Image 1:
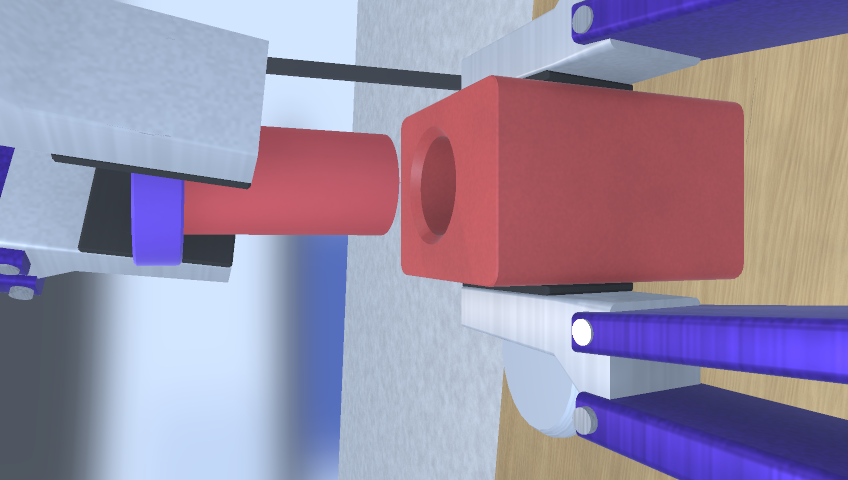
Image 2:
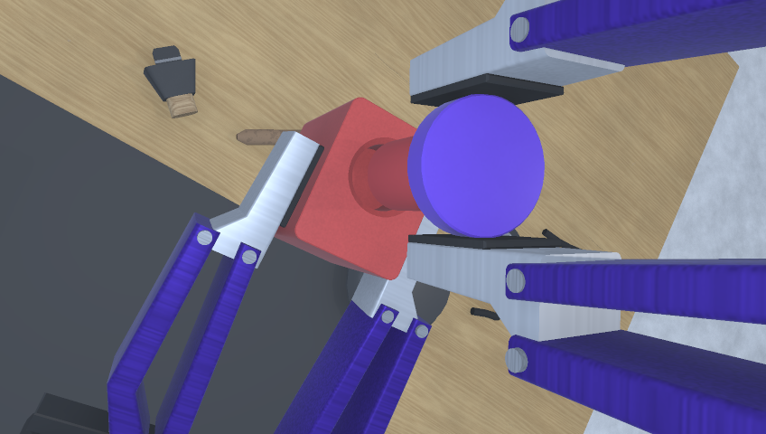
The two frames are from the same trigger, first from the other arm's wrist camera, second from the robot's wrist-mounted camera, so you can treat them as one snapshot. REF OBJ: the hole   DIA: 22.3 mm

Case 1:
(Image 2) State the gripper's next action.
It's lined up and straight, so push it straight in.
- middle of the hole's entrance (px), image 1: [431, 185]
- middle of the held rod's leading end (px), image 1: [381, 185]
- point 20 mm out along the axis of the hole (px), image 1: [343, 182]
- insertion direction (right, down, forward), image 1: [0.93, 0.00, 0.38]
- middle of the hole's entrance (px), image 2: [386, 177]
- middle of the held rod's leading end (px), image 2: [399, 175]
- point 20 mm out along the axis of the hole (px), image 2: [412, 174]
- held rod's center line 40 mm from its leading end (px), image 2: [467, 168]
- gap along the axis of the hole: 12 mm
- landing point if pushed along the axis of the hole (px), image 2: [385, 177]
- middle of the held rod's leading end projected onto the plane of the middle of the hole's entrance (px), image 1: [431, 186]
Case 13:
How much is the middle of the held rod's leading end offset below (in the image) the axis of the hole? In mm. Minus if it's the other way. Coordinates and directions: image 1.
0
